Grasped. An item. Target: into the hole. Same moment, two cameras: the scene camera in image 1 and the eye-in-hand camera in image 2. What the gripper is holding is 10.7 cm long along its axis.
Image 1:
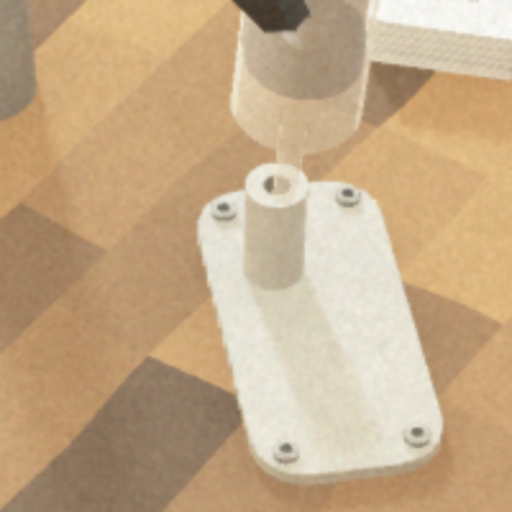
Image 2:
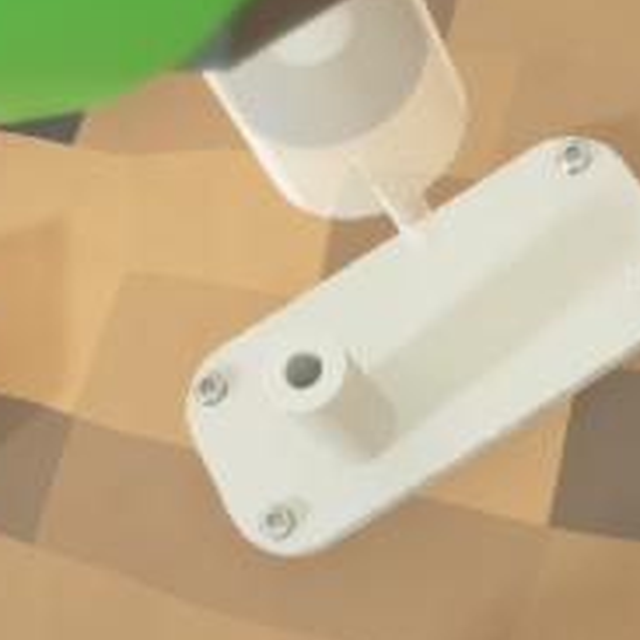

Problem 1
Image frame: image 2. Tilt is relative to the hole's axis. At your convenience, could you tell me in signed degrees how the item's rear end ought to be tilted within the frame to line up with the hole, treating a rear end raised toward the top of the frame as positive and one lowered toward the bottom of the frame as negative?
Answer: -4°

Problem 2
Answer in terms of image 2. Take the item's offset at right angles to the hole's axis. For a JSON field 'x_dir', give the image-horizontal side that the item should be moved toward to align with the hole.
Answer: left

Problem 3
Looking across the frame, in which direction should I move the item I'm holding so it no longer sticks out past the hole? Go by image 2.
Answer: To the left.

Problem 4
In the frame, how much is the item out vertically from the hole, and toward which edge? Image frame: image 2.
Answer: 6.2 mm, toward the top edge

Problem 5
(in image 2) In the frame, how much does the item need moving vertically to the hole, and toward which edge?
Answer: 6.2 mm, toward the bottom edge

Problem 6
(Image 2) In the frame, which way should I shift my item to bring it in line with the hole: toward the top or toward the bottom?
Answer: bottom
